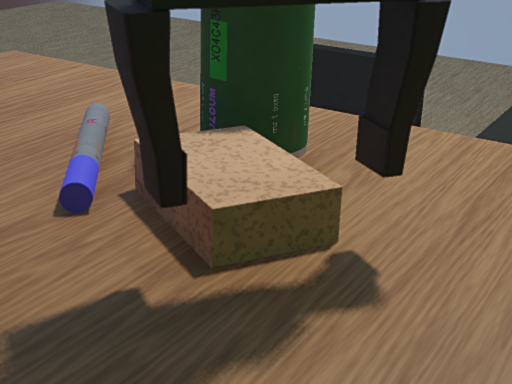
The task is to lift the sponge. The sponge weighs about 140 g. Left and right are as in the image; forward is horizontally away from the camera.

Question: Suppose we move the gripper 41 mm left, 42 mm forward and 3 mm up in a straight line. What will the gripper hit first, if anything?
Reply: Nothing
